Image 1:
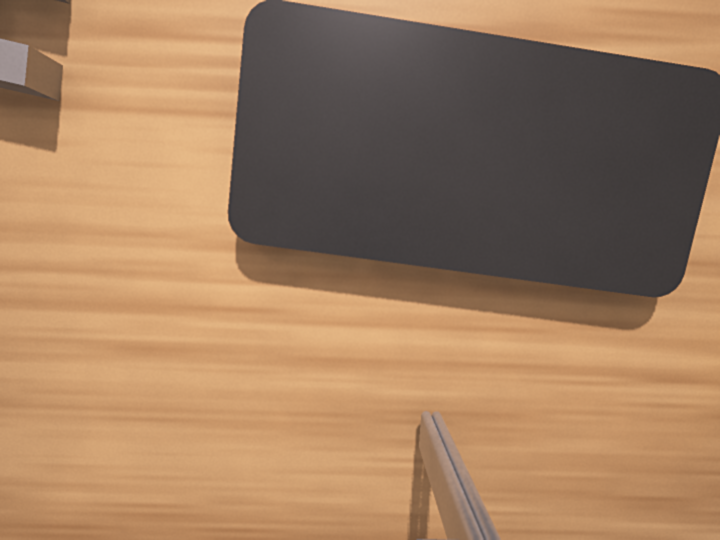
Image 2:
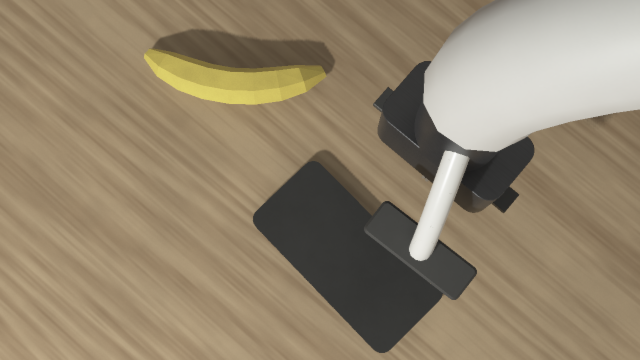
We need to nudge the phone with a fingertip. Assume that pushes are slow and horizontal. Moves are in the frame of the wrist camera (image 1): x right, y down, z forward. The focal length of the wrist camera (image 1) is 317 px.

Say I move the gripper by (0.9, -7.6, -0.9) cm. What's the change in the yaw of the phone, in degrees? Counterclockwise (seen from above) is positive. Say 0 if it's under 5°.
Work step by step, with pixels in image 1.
The push goes from (429, 429) to (463, 196).
In image 1, it goes mostly up.
The center of mass is at (471, 161).
The push's line passes through the center of mass.
Pushing up, through the center of mass, slides it with almost no turn.
Answer: 0

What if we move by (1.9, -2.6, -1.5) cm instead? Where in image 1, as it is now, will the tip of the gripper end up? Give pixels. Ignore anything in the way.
(506, 365)

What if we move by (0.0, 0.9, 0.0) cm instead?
(429, 456)
